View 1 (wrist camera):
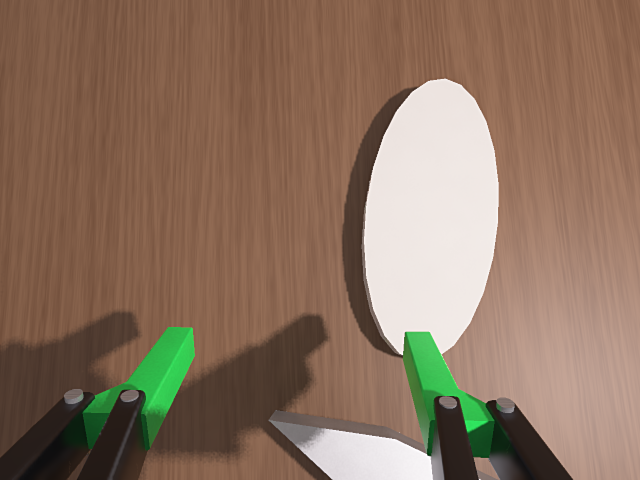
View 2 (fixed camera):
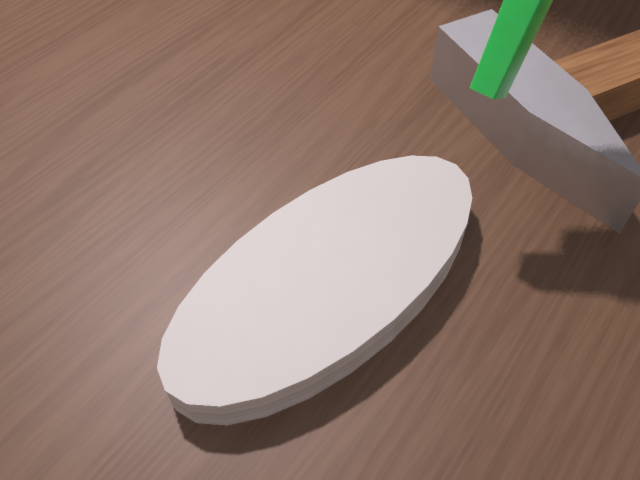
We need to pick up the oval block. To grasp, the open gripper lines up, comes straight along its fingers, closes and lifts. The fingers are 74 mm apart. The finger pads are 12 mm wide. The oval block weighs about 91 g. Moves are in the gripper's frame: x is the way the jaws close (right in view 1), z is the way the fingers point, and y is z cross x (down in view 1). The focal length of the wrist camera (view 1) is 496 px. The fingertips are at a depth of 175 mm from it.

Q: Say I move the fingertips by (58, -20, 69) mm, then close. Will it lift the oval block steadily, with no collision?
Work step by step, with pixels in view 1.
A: Open fingertips: (351, 231) and (508, 233)
Their height above the table: 9 mm
Way in: clear.
The fingers overlap it by 11 mm from their tips.
Width at the pads: 60 mm
Once gripped, the pads press on it about 5° from head-on.
Weight: about 91 g
Center of mass: (428, 216)
The pads can hold that.
Answer: Yes

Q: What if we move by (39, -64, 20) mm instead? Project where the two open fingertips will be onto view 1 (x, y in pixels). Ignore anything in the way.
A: (305, 154) and (519, 157)

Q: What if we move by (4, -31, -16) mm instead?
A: (187, 279) and (431, 283)

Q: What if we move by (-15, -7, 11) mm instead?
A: (159, 309) and (359, 313)

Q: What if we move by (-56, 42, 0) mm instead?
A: (56, 436) and (249, 440)

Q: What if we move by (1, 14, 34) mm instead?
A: (220, 330) and (393, 333)

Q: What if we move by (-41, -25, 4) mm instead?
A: (75, 270) and (287, 274)

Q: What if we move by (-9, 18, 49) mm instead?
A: (204, 322) and (365, 325)

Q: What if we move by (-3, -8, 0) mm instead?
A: (183, 322) and (395, 325)
